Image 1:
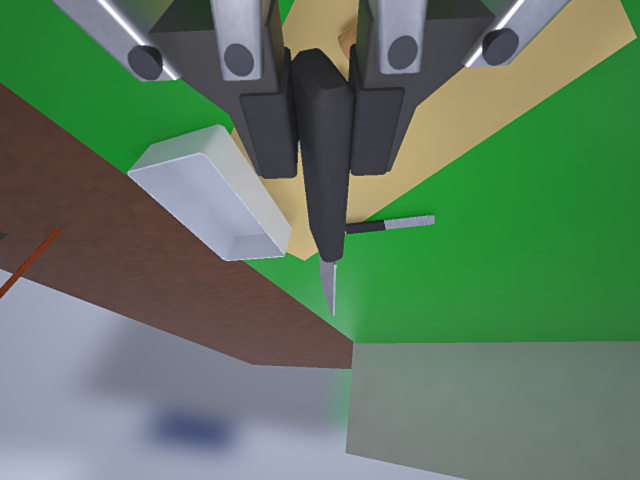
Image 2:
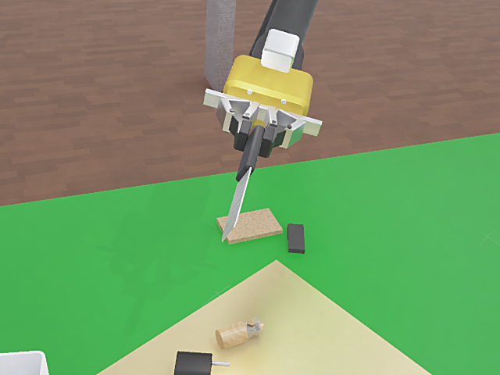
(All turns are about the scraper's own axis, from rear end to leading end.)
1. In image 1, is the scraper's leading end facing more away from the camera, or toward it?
Away
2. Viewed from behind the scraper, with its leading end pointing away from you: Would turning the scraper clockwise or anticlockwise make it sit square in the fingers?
Clockwise
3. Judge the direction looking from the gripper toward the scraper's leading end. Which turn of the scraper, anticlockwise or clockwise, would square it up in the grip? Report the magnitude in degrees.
18° clockwise
